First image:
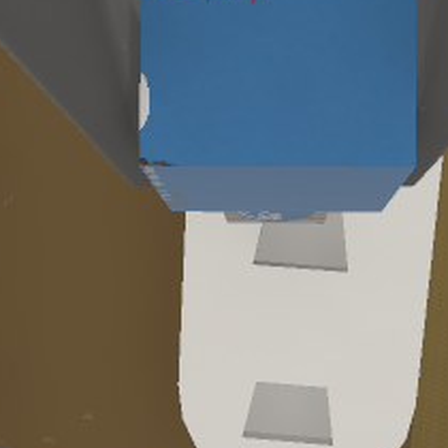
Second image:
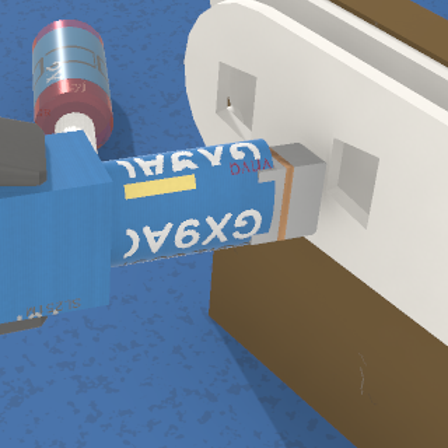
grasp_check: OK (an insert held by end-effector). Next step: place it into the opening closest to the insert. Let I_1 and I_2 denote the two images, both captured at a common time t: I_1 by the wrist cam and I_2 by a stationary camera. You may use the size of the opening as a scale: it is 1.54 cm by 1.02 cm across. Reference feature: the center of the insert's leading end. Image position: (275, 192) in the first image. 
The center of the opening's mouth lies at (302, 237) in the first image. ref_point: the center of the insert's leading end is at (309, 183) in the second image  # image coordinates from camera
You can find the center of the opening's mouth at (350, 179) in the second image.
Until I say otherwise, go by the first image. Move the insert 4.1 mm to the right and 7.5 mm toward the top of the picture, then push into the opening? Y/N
No. That move goes the wrong way. Tilt the insert's back end 4° to the left and 18° toward the bottom of the picture, pivoting on its leading end. Twist it 4° clockwise, as seen from its back end. Move the insert 4.1 mm to the right and 7.5 mm toward the bottom of the picture. Then slide it straight in.
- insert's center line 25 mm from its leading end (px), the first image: (276, 163)
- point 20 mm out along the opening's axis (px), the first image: (295, 267)
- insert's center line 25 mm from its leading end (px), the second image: (176, 204)
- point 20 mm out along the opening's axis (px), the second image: (262, 224)
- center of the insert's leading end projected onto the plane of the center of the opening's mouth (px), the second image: (317, 179)
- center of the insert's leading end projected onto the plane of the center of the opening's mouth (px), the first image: (276, 190)
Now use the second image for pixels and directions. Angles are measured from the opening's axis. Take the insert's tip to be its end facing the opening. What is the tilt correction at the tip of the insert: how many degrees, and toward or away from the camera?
10° away from the camera
